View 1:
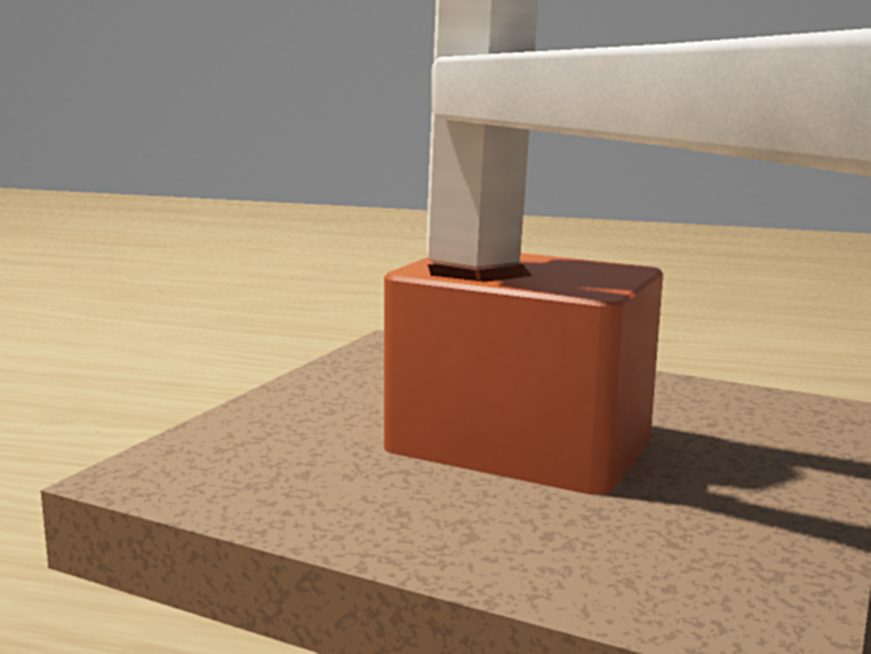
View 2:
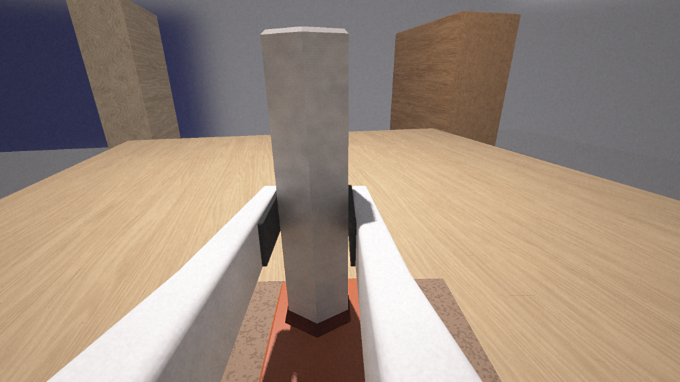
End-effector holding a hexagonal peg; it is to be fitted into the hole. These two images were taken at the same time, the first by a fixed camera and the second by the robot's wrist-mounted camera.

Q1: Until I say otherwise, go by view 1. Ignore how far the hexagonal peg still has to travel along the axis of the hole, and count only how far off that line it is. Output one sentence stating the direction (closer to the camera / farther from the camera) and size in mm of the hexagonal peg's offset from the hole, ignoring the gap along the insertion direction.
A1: The hexagonal peg is 1.1 mm farther from the camera.
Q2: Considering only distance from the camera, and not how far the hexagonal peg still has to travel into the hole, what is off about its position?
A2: It is too far from the camera
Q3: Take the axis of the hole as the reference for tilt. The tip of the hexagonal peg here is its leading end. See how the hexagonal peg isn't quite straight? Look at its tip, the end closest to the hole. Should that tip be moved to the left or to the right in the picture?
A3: Right
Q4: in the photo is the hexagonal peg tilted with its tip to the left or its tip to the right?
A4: left
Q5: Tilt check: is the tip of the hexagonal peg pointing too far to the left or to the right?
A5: left
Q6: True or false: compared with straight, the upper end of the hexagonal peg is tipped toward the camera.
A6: True
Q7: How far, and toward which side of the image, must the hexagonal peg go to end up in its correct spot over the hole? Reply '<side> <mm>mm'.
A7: right 1.7mm
